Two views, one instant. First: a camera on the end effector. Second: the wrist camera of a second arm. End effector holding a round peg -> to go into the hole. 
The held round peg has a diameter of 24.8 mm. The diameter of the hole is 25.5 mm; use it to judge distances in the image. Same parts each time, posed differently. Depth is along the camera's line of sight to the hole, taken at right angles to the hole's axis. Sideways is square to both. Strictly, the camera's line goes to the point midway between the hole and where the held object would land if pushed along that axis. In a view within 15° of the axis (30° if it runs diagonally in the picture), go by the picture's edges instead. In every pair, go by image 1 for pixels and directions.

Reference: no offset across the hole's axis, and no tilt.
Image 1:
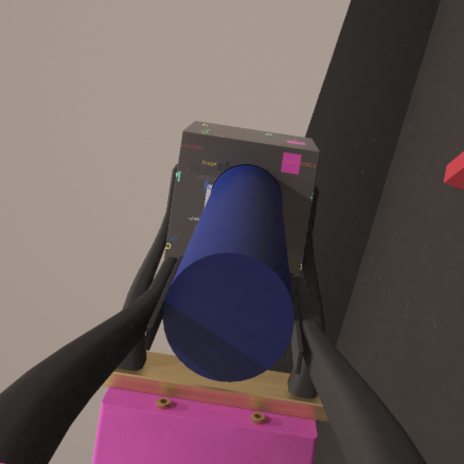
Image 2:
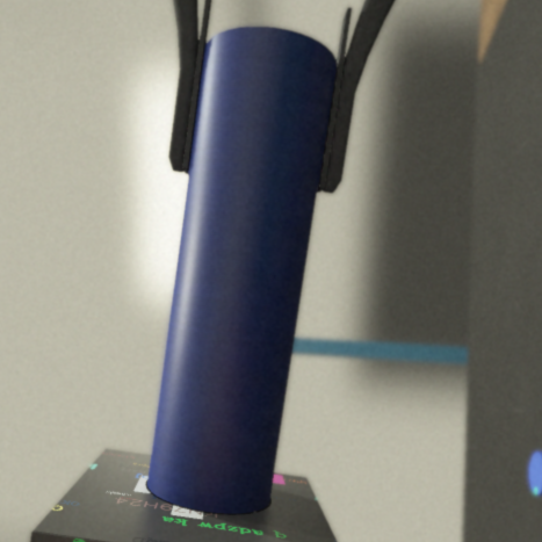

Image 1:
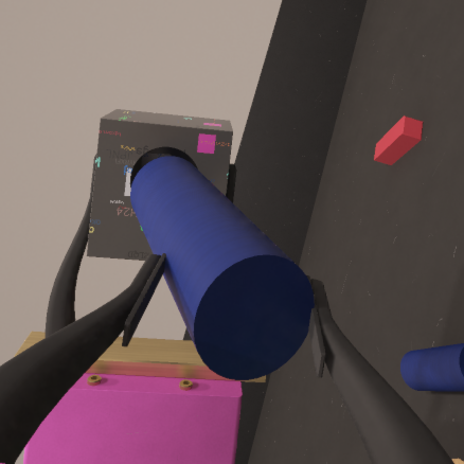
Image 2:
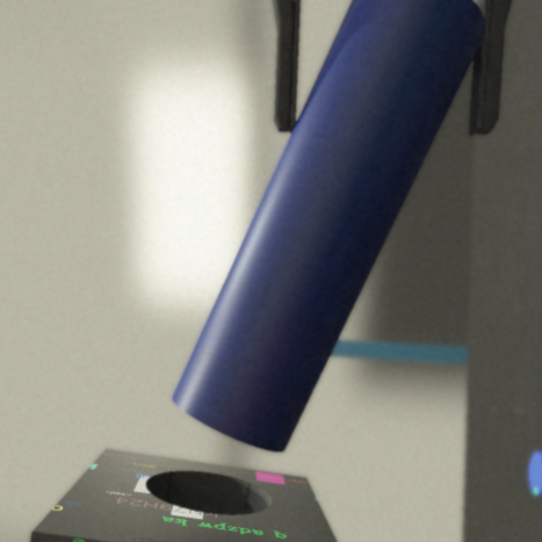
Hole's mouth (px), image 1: (165, 181)

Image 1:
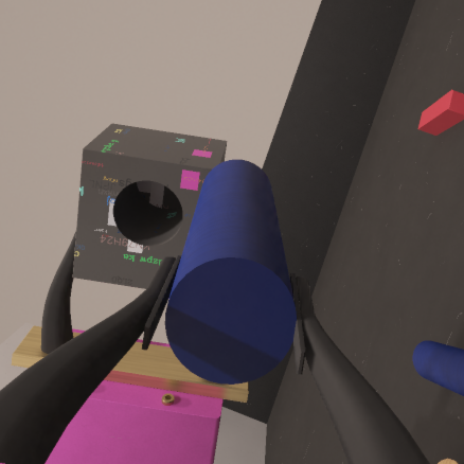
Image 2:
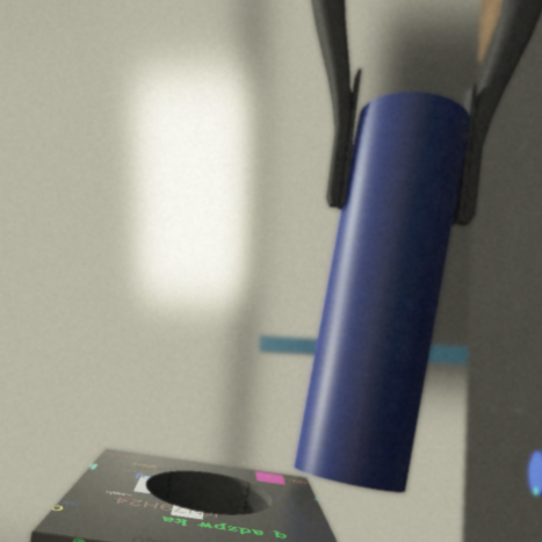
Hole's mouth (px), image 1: (147, 213)

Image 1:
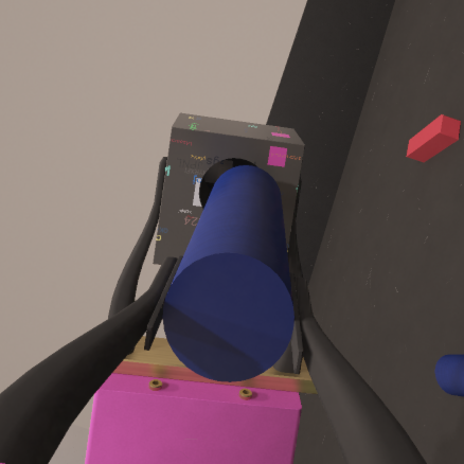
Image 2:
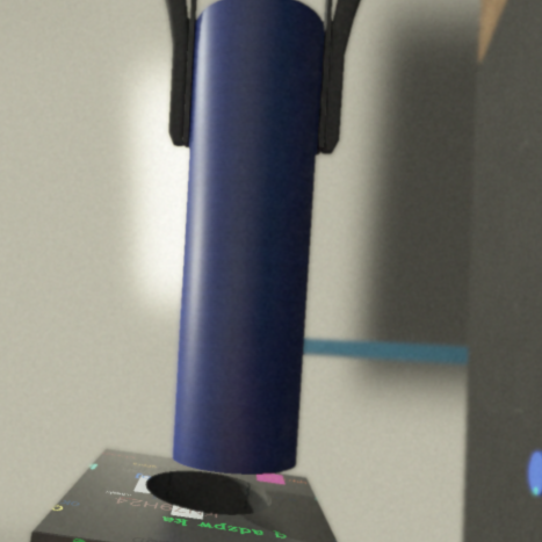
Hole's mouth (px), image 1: (234, 192)

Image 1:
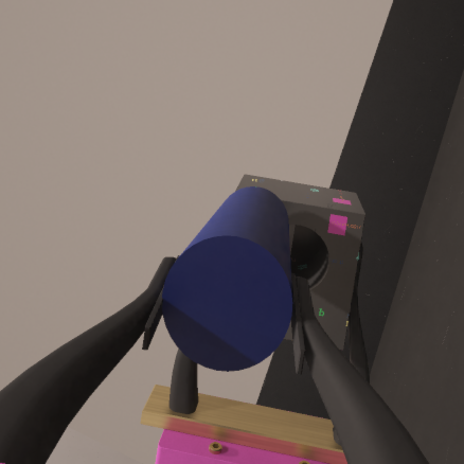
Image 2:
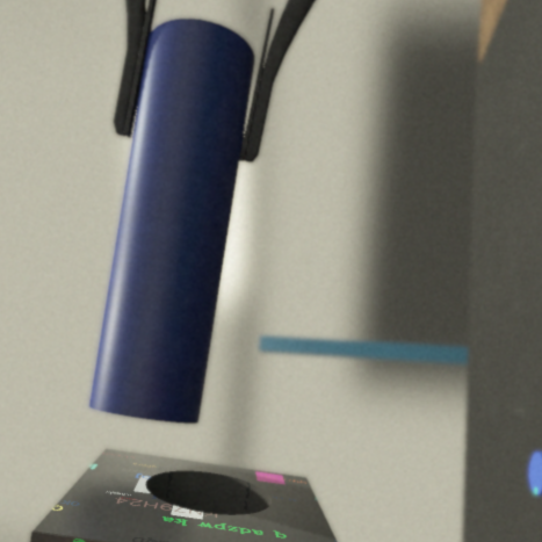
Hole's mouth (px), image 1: (294, 258)

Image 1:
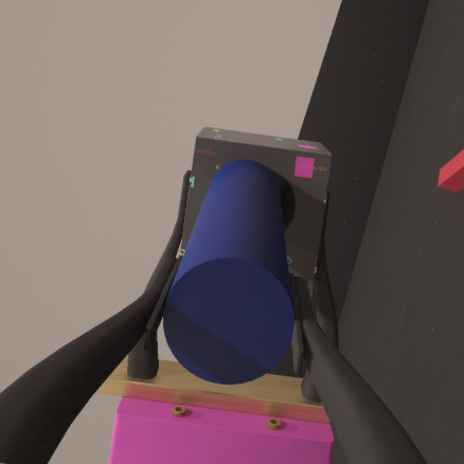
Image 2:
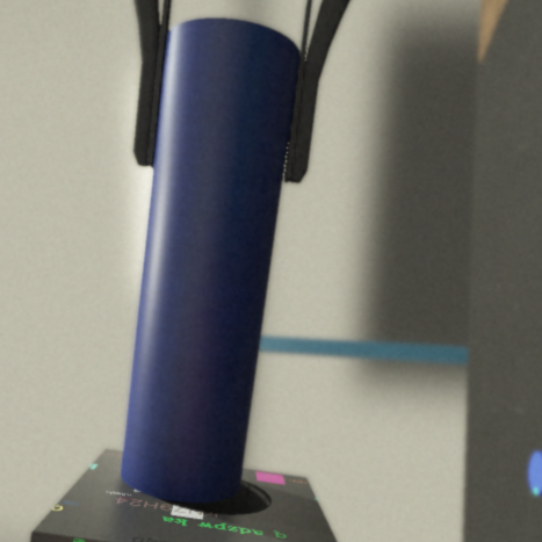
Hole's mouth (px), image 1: (259, 204)
